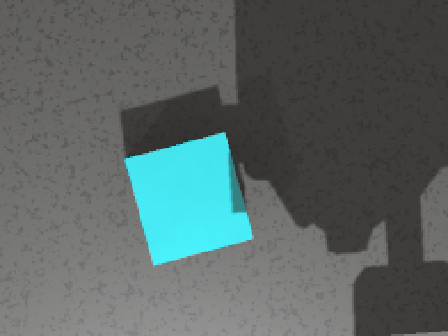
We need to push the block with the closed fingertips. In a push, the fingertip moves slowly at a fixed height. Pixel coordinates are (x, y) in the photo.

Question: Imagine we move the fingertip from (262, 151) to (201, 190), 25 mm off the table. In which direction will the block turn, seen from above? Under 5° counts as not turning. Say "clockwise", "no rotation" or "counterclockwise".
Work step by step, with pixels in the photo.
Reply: In the photo, it goes mostly left.
The center of mass is at (187, 197).
The push's line passes through the center of mass.
Pushing left, through the center of mass, slides it with almost no turn.
Answer: no rotation
